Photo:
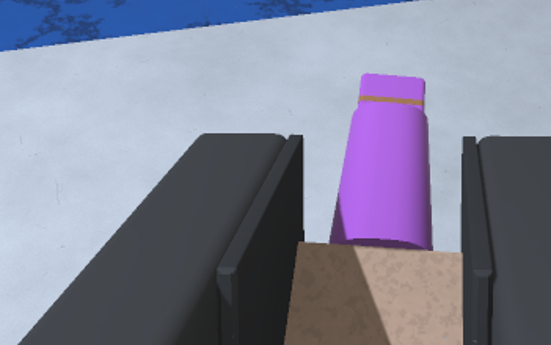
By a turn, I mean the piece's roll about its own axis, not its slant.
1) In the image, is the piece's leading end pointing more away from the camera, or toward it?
away
